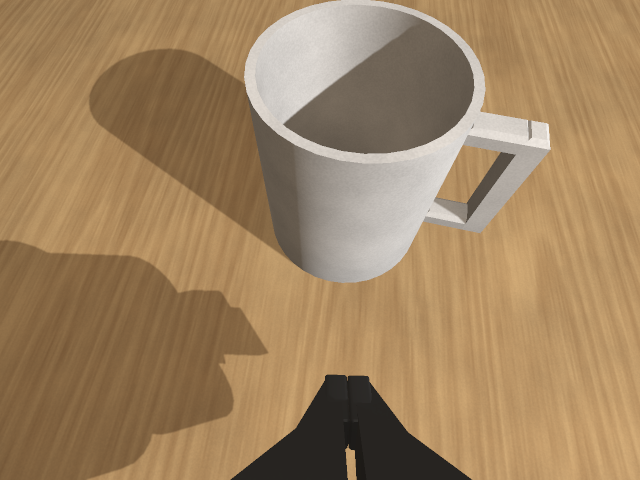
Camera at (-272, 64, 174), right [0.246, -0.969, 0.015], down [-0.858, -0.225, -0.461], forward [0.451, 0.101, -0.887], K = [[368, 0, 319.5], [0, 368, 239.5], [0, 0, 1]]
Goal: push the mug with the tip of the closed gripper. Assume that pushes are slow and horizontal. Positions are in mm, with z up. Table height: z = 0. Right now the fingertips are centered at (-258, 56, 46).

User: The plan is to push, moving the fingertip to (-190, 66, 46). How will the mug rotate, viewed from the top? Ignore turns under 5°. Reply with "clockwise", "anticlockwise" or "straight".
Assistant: straight
